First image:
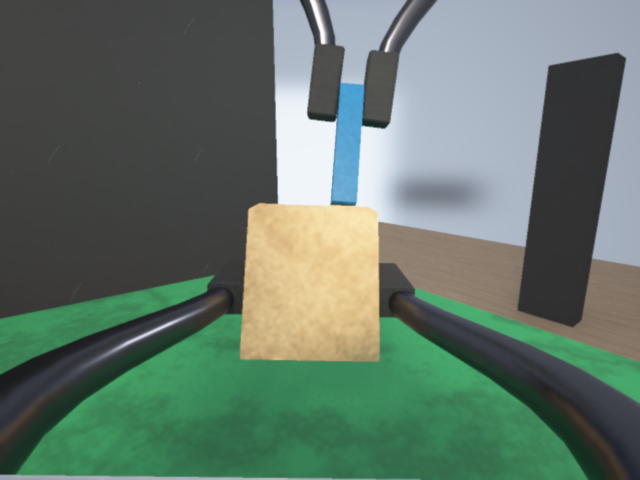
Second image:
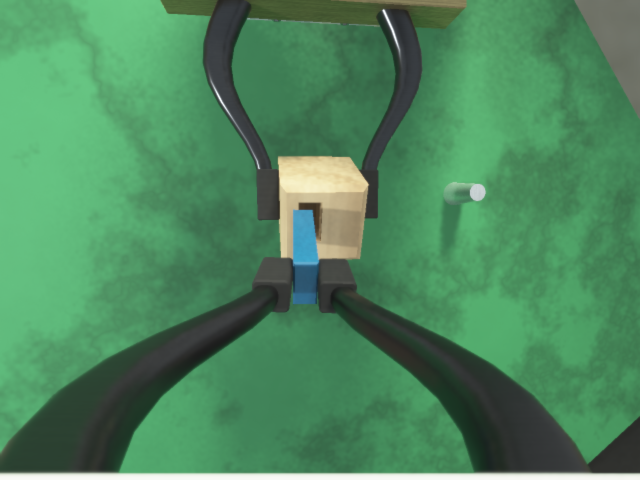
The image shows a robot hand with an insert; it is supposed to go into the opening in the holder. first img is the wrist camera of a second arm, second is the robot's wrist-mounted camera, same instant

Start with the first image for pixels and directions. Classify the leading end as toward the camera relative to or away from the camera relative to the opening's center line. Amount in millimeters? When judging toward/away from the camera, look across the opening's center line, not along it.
away, 1 mm

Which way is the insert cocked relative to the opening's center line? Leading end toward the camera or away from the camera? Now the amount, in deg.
away, 1 degree

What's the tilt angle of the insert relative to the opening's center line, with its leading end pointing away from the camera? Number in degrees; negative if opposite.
1

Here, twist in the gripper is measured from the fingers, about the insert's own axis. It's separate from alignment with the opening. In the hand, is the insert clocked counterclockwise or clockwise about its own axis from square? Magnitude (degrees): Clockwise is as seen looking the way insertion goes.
0 degrees

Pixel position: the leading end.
[342, 209]

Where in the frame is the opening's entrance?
[331, 217]

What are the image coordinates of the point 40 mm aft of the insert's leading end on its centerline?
[349, 96]

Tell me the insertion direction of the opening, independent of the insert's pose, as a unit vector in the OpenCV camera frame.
[-0.02, 0.98, -0.19]

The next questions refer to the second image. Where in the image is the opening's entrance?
[310, 222]

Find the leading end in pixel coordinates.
[302, 227]

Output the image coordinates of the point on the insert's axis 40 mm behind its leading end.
[305, 284]

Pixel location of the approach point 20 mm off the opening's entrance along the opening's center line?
[315, 247]

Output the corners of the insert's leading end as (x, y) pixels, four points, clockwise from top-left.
[294, 210], [310, 210], [309, 243], [294, 243]

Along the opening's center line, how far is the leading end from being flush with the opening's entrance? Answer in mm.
3 mm

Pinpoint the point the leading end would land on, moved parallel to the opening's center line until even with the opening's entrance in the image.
[301, 224]

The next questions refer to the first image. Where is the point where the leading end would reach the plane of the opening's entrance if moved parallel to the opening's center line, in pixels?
[342, 218]
